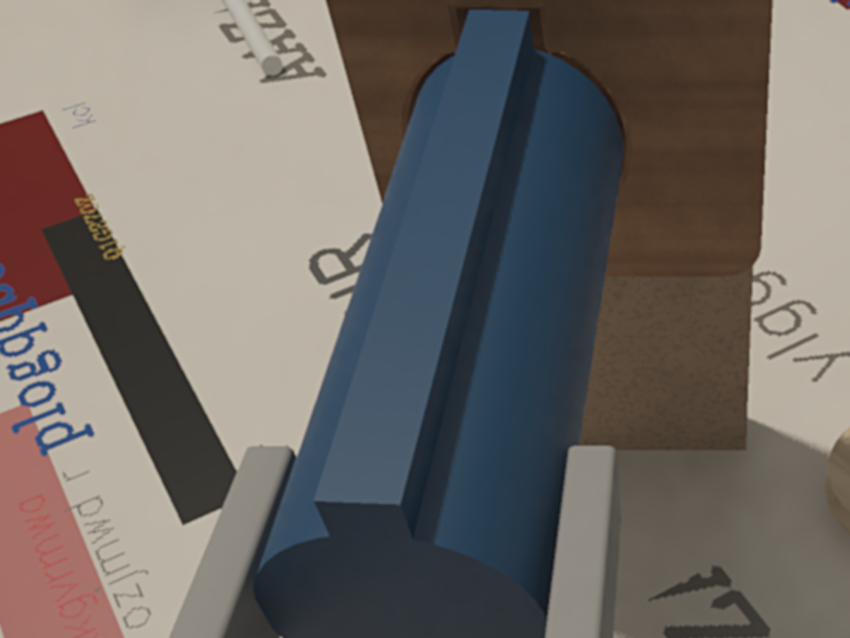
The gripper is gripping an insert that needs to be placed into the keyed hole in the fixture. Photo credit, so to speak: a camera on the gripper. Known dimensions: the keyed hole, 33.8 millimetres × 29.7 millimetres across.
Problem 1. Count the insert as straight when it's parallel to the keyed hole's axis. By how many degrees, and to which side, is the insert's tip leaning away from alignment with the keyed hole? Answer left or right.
3 degrees, right

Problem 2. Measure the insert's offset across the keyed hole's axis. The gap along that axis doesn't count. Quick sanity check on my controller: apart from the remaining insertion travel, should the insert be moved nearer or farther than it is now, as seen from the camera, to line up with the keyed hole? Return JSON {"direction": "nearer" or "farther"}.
{"direction": "farther"}

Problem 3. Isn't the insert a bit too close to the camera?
Yes
